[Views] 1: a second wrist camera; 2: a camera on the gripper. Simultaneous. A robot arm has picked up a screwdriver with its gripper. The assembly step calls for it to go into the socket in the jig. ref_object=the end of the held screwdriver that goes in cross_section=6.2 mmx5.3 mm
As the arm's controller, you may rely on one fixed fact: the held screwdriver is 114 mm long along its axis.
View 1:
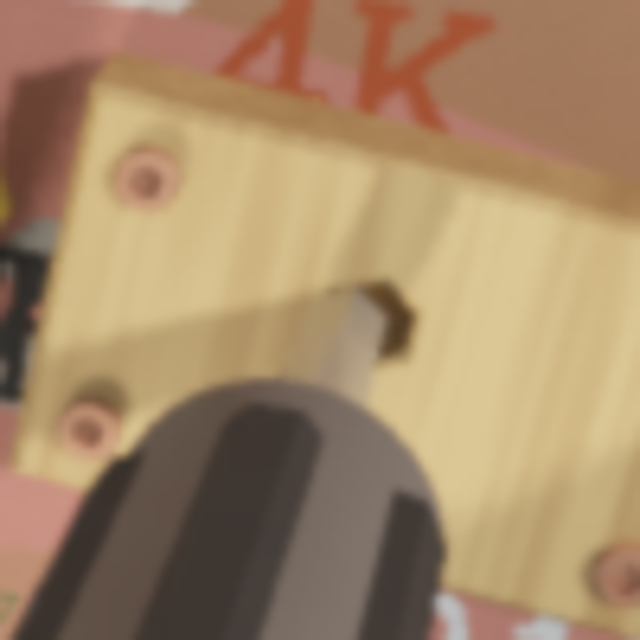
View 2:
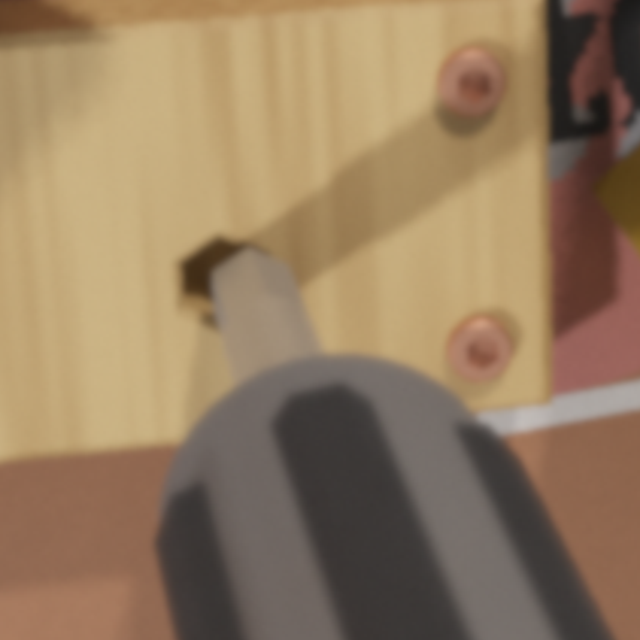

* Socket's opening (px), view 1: (371, 325)
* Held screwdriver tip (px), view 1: (345, 326)
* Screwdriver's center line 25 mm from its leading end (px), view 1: (301, 455)
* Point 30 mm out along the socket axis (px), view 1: (321, 483)
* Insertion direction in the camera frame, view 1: [0.24, -0.36, 0.90]
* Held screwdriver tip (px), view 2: (251, 287)
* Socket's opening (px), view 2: (224, 283)
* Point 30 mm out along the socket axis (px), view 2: (281, 452)
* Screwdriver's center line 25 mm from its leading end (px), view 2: (300, 426)
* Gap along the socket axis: 1 mm
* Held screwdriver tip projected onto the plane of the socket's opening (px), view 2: (248, 280)
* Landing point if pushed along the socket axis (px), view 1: (347, 319)
